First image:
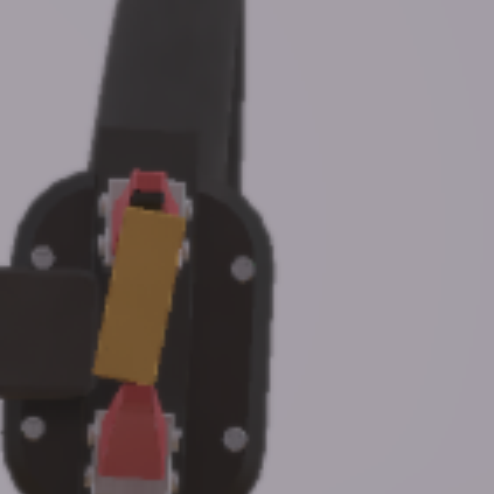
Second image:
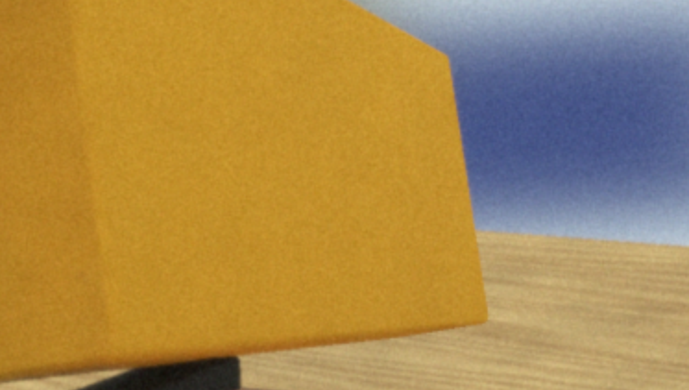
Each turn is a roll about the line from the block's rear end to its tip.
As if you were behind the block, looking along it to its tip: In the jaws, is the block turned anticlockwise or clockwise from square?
anticlockwise
